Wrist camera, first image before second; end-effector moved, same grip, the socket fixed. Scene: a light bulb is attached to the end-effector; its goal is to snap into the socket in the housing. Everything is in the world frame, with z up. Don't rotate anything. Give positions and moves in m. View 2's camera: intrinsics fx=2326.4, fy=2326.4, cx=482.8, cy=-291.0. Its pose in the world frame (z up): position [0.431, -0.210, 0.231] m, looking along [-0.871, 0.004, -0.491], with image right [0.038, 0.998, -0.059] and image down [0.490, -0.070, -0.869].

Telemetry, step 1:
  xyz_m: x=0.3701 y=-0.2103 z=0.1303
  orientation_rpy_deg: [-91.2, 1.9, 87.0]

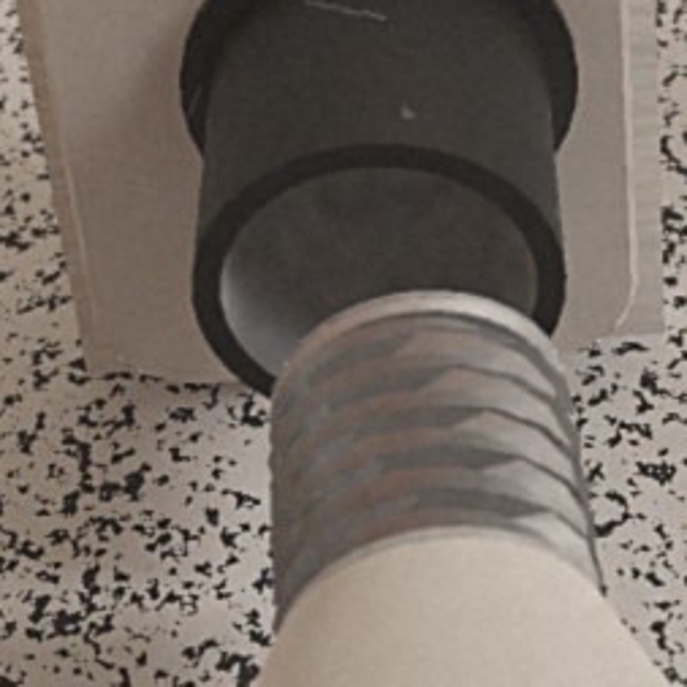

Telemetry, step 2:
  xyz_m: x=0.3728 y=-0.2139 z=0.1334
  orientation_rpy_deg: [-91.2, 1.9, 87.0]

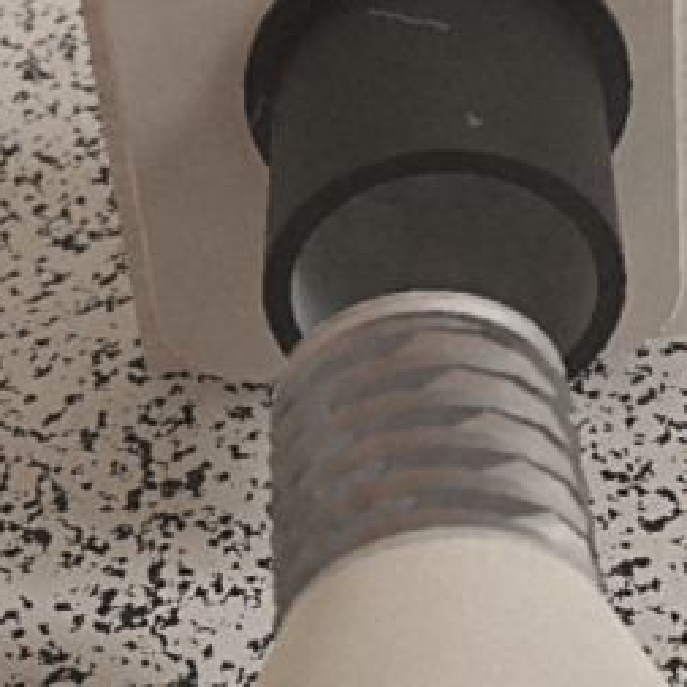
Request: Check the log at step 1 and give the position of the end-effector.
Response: x=0.3701 y=-0.2103 z=0.1303

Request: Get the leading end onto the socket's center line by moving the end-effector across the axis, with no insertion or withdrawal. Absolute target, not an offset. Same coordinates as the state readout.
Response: x=0.3728 y=-0.2123 z=0.1332

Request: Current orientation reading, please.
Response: [-91.2, 1.9, 87.0]
